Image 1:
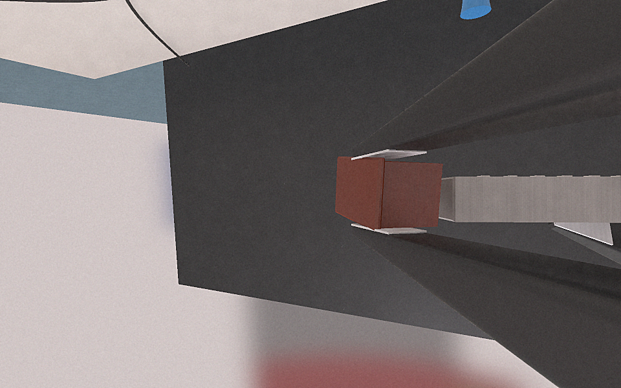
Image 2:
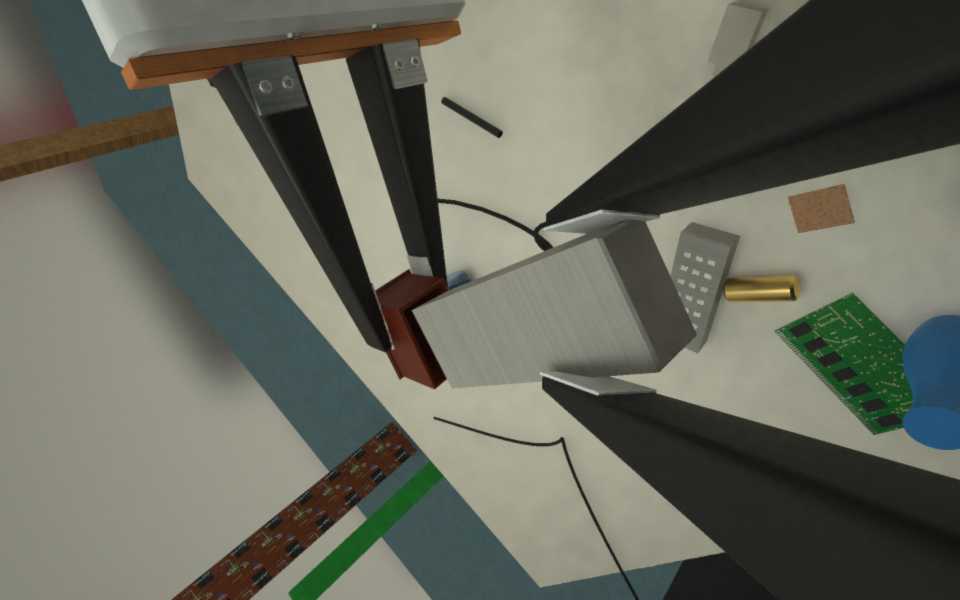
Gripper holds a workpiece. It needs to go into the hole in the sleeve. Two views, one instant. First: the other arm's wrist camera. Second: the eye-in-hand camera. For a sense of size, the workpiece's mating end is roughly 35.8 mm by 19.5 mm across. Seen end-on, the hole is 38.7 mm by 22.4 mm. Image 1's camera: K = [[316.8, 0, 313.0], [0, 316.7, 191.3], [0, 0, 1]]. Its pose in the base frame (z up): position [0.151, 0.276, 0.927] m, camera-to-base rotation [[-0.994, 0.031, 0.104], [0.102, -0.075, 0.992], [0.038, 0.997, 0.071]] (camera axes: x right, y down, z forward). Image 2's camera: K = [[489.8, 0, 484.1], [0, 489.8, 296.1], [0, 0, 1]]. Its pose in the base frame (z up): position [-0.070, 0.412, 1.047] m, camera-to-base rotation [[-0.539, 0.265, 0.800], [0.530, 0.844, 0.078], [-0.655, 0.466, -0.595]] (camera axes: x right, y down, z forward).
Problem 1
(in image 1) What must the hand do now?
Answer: Swing the workpiece's rear end 18.8 deg further from the camera, pivoting on its tip. Twist it 6.7 deg anticlockwise, as seen from its rear end. Move the workpiece 4.2 mm toward the top of the picture and 2.5 mm further from the camera. Then push it straight in.
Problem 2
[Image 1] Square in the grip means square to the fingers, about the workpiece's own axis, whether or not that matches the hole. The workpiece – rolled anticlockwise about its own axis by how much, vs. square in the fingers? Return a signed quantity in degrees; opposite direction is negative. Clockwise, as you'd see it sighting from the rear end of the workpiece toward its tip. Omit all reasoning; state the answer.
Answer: 26.0
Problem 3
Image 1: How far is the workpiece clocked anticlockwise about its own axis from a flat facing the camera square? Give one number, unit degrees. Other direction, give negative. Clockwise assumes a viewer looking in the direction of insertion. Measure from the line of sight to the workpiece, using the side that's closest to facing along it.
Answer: 1.1
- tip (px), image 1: [438, 198]
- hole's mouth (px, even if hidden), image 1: [411, 189]
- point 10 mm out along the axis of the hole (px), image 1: [428, 189]
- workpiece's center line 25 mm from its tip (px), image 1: [490, 198]
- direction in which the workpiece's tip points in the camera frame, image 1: [-1.00, 0.00, 0.04]
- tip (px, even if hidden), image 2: [449, 338]
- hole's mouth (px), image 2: [439, 334]
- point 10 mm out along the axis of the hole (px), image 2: [453, 338]
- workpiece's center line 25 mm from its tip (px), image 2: [481, 330]
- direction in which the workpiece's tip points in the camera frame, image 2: [-0.55, 0.19, 0.81]
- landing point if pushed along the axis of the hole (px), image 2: [430, 333]
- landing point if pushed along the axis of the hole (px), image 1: [414, 198]
